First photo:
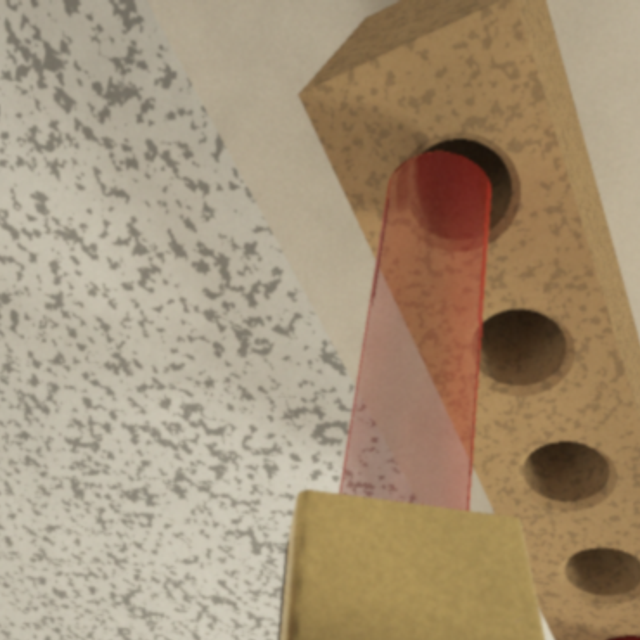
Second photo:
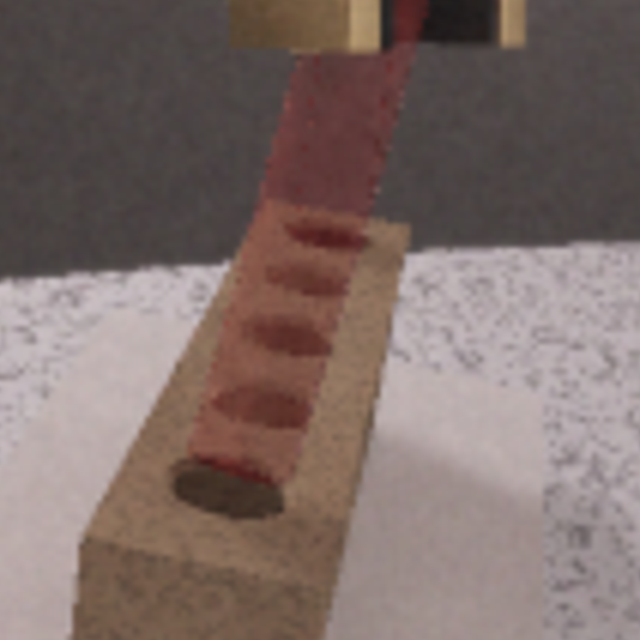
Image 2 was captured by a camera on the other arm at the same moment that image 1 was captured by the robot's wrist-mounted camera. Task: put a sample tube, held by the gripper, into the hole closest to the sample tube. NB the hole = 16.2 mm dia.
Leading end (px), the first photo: [439, 188]
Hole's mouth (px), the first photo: [457, 195]
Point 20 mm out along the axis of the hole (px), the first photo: [440, 257]
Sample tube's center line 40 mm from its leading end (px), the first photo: [411, 430]
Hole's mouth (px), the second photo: [230, 485]
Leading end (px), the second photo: [237, 470]
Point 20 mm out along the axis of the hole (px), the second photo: [250, 355]
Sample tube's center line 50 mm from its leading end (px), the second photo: [338, 120]
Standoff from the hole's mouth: 4.2 mm
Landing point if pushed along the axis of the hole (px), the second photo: [233, 497]
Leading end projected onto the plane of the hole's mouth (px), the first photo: [442, 176]

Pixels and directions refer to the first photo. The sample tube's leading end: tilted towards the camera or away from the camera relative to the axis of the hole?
Towards

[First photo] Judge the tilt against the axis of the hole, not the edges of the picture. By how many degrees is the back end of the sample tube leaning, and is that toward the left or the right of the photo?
7.4°, toward the right.

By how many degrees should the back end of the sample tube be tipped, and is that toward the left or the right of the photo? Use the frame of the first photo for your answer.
7.4°, toward the left.

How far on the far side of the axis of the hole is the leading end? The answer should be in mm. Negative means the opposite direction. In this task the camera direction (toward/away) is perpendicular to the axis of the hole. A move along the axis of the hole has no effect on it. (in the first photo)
-2.2

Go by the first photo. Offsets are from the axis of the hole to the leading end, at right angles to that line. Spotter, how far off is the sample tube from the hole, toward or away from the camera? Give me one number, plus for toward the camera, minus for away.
+2.2 mm
